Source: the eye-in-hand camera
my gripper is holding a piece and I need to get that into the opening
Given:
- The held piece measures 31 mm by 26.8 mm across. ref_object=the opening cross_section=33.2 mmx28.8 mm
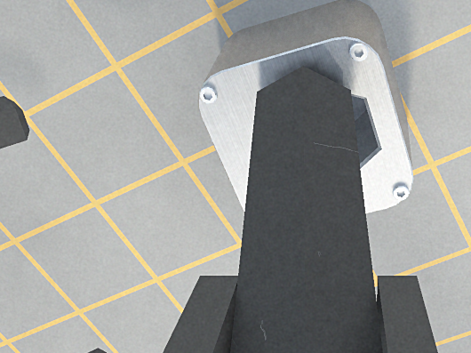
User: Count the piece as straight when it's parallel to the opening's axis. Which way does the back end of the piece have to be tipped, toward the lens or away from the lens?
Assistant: Toward the lens
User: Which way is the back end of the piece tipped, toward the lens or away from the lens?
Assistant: Away from the lens
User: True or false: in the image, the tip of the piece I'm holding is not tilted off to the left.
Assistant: False
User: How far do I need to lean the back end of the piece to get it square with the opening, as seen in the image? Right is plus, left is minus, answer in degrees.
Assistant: -5°
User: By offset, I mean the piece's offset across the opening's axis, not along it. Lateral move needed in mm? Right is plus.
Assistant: 7 mm
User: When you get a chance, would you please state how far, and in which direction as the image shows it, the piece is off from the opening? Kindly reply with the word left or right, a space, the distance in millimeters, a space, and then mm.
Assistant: left 7 mm
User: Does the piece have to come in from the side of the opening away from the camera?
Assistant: No
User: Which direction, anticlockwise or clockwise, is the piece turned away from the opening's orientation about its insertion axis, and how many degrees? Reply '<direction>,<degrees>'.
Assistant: clockwise,17
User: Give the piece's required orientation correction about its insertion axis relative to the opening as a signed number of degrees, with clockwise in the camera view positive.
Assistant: -17°
